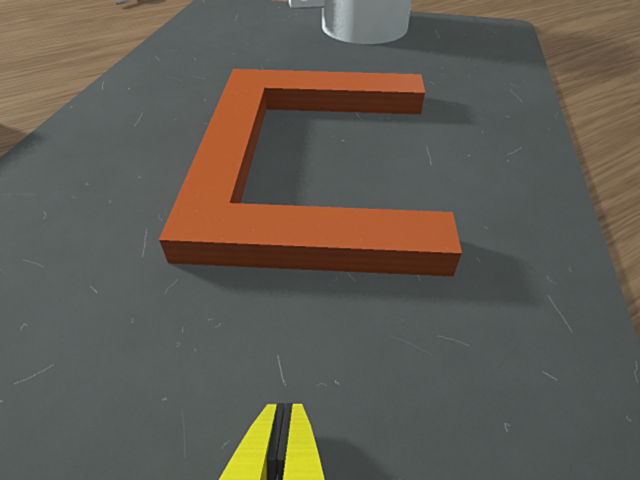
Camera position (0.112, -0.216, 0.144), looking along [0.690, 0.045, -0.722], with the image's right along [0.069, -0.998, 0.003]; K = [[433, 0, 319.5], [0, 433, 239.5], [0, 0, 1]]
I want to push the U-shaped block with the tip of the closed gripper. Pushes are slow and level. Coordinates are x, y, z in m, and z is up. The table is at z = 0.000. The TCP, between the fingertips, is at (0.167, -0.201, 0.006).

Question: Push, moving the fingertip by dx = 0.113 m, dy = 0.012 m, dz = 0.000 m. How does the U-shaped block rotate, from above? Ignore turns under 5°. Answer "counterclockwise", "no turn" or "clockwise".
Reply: no turn
